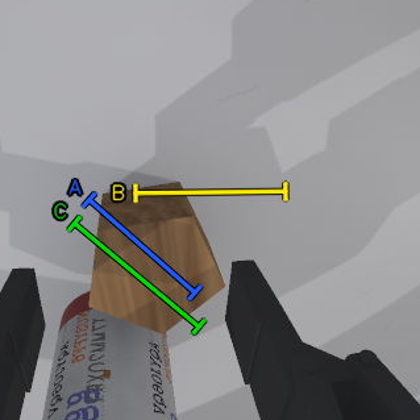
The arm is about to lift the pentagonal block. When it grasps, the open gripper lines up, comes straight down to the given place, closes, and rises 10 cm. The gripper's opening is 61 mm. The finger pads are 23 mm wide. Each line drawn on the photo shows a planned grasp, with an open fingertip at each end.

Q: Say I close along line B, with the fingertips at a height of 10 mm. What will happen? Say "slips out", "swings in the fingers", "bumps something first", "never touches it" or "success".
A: bumps something first
